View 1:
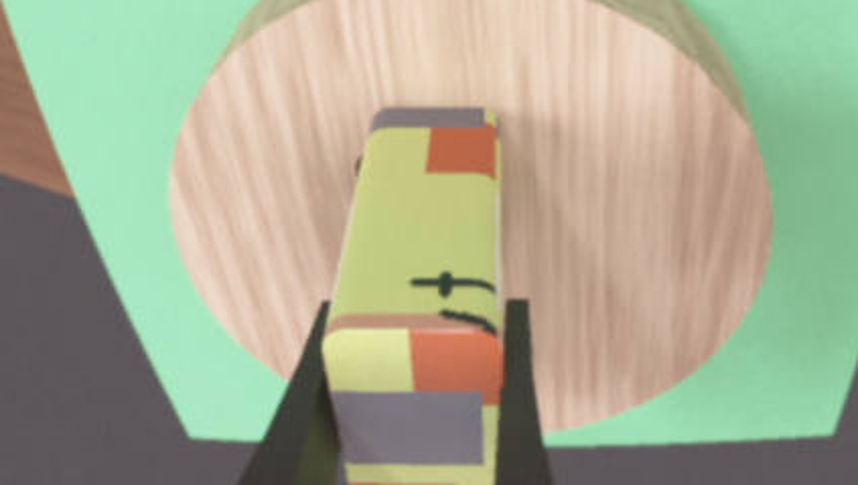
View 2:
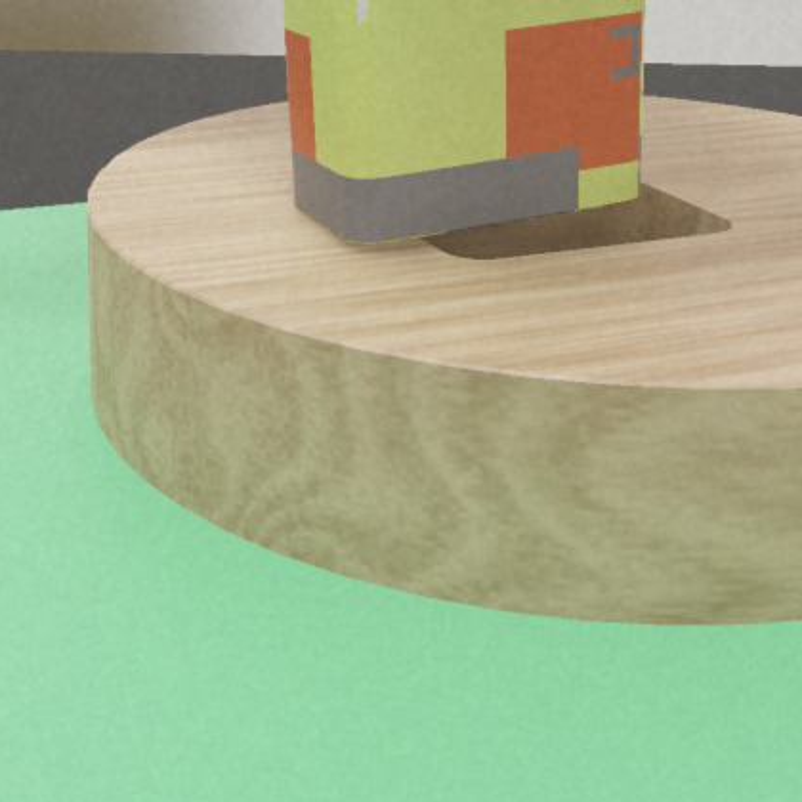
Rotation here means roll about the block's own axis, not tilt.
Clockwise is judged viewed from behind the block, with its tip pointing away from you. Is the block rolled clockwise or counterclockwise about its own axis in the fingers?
Clockwise
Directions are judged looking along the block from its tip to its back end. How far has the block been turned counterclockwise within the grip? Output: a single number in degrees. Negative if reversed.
4
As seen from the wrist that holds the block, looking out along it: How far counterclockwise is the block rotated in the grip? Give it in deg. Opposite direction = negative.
-4
